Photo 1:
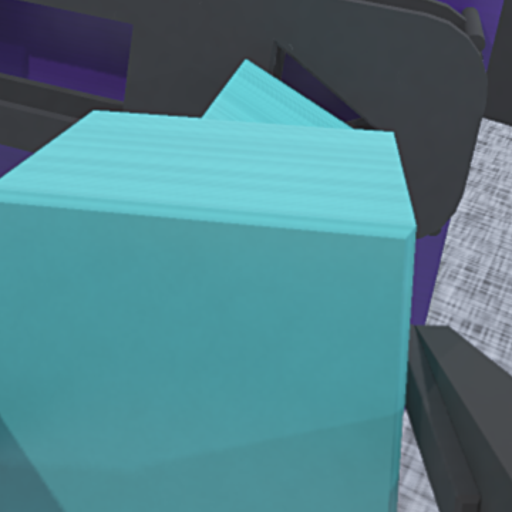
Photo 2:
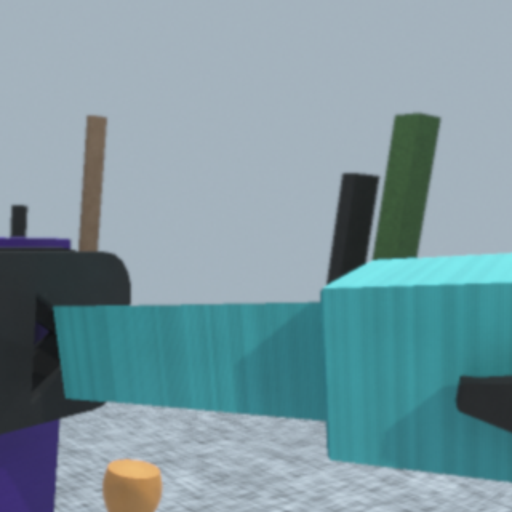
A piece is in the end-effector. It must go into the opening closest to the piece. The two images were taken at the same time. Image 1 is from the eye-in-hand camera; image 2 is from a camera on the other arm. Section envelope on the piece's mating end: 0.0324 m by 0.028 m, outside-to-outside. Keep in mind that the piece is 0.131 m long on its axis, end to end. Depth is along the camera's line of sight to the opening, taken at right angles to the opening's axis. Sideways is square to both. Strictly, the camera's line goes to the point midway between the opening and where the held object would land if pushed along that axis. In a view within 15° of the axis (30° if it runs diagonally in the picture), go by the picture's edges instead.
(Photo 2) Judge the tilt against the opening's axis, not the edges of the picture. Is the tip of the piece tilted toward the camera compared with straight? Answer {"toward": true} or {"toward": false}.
{"toward": true}

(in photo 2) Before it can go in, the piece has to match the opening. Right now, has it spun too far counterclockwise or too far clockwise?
counterclockwise

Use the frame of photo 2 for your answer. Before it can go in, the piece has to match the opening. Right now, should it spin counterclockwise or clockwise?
clockwise

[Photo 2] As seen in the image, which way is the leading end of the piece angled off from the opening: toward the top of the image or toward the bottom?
bottom

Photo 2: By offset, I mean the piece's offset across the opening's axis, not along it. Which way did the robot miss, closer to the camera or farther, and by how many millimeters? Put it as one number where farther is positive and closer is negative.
-6 mm

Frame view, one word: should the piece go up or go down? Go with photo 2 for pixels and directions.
down
